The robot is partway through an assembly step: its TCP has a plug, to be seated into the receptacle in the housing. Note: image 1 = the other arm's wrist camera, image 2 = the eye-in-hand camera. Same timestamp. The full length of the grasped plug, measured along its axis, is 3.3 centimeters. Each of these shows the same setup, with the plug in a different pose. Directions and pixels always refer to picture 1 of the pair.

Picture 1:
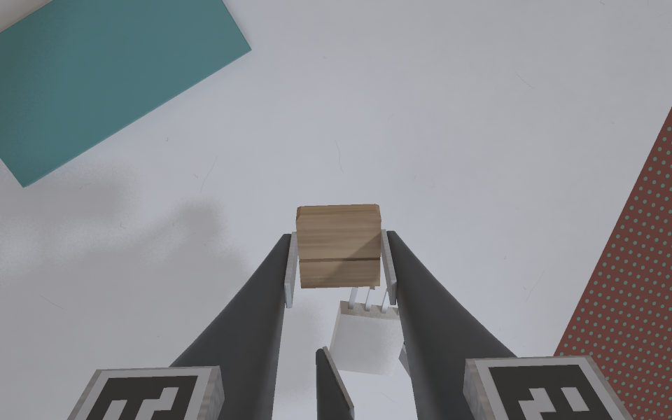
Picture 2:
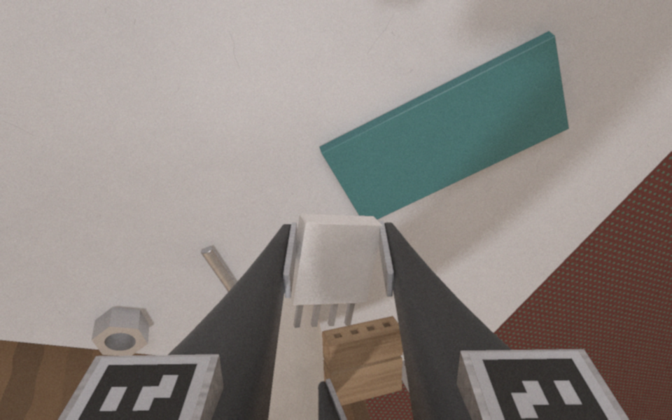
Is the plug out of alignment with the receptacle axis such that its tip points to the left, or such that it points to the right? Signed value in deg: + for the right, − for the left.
+11
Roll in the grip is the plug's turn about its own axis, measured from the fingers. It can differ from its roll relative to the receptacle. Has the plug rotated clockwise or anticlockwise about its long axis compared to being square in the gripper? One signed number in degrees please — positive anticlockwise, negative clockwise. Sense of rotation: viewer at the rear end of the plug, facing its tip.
+19
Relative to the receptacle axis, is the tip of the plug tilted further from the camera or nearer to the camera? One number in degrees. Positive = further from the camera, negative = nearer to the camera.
+1
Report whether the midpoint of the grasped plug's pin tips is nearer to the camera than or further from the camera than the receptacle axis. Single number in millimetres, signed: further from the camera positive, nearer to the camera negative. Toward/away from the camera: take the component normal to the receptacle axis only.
+1.1

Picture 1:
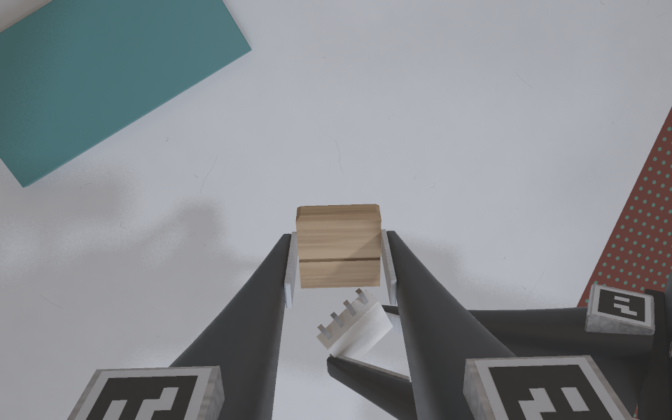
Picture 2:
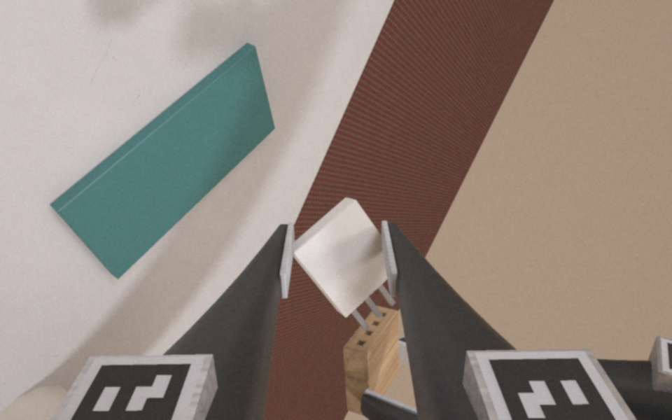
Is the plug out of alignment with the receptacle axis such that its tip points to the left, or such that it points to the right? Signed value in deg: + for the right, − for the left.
-15
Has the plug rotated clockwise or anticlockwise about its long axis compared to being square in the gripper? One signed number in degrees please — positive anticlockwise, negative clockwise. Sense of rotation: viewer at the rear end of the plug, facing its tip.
+27
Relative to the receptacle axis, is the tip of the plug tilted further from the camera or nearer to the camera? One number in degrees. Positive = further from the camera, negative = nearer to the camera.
-27
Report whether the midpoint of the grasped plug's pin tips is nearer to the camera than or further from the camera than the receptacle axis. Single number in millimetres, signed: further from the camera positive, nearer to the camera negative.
-4.6

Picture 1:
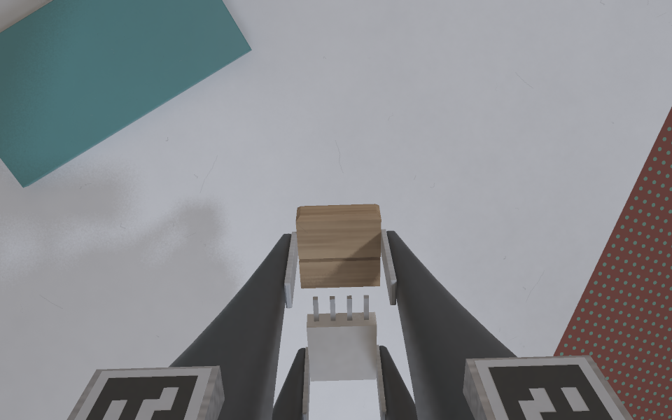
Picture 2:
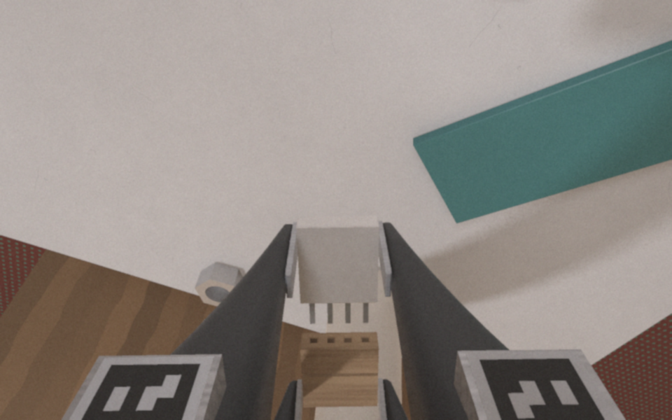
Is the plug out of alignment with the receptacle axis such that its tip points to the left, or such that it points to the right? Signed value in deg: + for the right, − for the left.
0
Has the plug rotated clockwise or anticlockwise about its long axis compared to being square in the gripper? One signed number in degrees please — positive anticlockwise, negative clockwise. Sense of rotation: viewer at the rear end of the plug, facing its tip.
0
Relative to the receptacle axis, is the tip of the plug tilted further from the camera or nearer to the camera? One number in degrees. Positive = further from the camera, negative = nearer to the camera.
0
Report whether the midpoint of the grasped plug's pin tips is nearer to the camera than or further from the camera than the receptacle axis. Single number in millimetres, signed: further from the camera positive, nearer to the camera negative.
0.0

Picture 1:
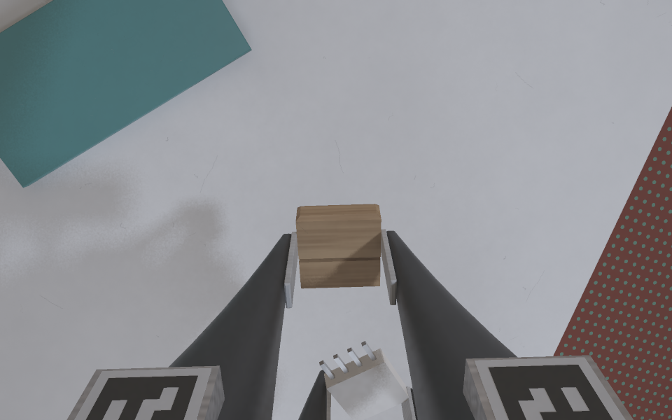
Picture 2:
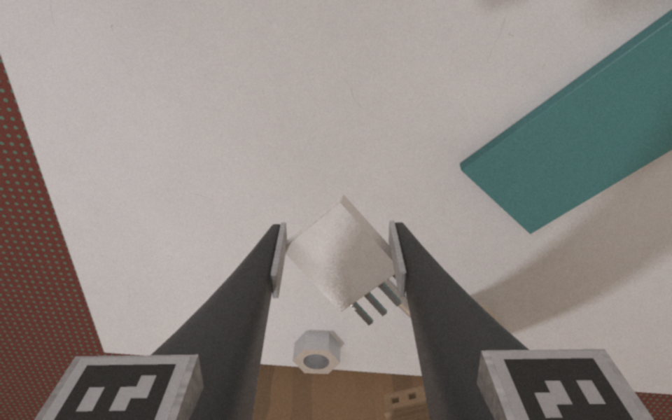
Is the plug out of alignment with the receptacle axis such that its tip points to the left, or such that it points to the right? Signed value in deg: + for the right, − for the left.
-24
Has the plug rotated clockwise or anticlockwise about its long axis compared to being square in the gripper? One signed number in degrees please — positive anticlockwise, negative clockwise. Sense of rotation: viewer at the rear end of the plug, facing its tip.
-14
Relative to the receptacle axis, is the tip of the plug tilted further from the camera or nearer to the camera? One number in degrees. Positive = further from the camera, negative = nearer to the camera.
-7
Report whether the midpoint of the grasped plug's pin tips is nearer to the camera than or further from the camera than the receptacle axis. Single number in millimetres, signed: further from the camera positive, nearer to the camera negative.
+0.2
